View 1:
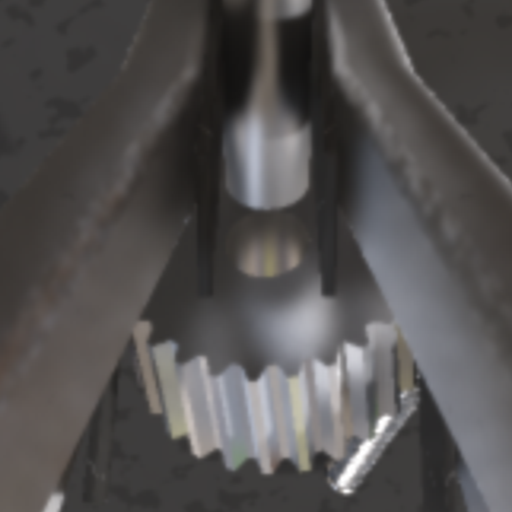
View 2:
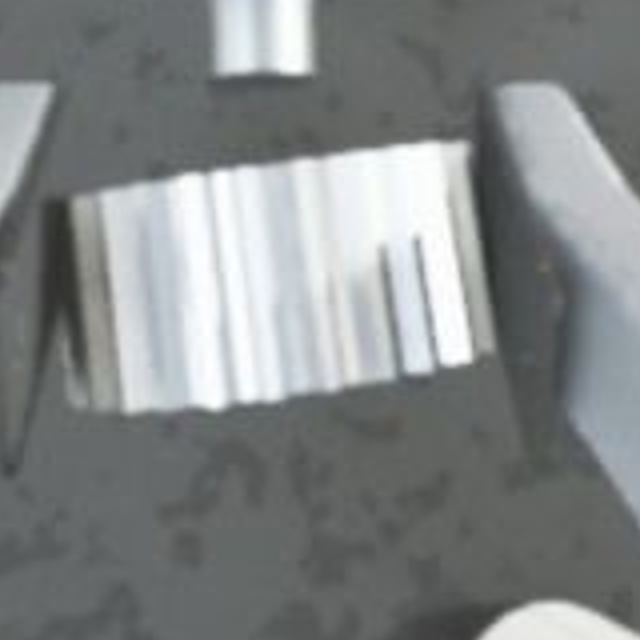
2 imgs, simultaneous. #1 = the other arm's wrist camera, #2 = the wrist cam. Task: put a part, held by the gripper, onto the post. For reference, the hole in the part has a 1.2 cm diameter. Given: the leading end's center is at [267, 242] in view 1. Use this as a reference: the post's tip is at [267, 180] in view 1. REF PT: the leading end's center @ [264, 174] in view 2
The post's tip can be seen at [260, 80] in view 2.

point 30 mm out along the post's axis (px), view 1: [267, 340]
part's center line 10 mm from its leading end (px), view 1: [273, 290]
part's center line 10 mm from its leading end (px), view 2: [278, 274]
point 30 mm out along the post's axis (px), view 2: [273, 379]
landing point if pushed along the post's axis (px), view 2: [260, 78]
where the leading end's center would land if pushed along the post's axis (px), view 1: [267, 185]
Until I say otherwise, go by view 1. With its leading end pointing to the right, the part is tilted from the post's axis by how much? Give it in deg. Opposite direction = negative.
-5.5
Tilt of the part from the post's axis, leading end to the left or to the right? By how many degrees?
5.5 degrees left
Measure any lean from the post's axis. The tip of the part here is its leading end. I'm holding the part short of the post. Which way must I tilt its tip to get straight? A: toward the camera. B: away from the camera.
B
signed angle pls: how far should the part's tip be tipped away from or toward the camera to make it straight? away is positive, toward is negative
+5.2°
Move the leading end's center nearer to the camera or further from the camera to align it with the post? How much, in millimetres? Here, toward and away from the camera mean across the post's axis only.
1.1 mm further
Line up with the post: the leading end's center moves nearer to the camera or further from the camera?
further
